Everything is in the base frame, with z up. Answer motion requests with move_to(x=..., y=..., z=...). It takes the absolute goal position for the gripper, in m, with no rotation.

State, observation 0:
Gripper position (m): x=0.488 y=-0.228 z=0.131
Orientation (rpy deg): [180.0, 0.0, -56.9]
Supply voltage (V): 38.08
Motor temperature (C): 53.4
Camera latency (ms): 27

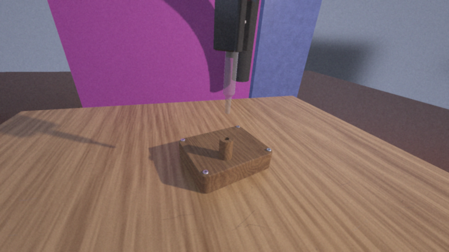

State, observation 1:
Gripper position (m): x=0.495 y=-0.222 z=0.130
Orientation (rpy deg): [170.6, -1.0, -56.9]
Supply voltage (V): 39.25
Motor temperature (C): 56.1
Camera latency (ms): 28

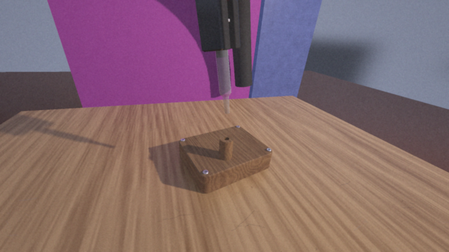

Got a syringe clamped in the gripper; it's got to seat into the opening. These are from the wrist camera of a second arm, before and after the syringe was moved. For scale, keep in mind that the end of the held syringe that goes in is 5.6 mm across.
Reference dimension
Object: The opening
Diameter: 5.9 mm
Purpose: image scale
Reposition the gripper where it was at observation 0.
move_to(x=0.488, y=-0.228, z=0.131)
